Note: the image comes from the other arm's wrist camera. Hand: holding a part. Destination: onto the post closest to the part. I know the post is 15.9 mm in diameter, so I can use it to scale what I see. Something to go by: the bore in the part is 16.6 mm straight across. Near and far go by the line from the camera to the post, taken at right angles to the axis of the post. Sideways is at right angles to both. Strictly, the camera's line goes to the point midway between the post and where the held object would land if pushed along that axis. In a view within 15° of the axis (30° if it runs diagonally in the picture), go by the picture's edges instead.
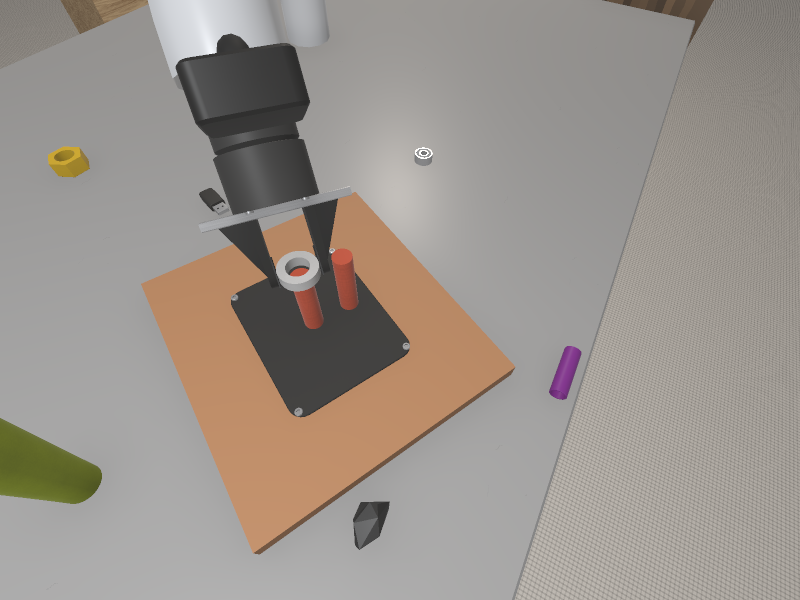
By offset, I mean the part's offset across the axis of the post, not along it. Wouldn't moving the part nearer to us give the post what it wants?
No

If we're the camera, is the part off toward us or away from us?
toward us

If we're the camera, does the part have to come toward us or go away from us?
away from us
